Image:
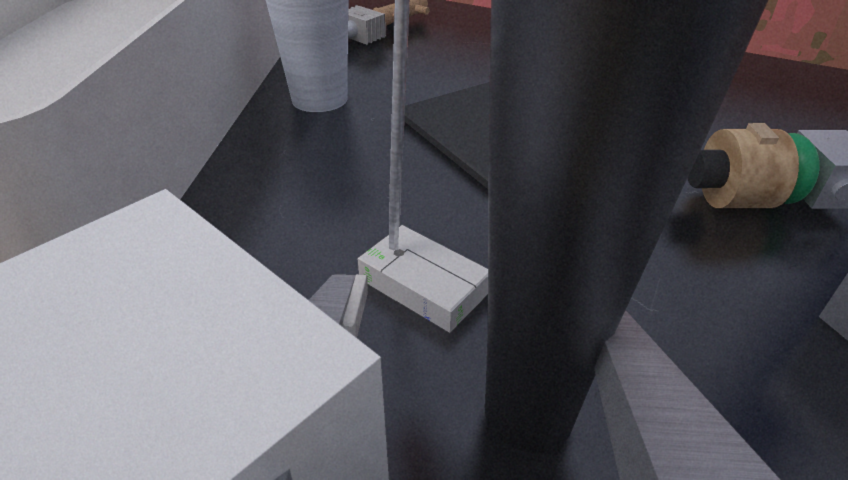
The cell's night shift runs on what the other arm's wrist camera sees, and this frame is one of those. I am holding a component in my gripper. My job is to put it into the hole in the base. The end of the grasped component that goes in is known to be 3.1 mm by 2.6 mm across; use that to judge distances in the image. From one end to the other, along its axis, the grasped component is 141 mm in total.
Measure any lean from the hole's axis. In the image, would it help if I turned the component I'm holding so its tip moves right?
Yes
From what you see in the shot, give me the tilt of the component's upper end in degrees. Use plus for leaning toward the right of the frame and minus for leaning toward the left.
3°
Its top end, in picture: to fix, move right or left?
left
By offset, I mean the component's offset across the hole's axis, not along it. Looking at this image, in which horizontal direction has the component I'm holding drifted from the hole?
To the left.
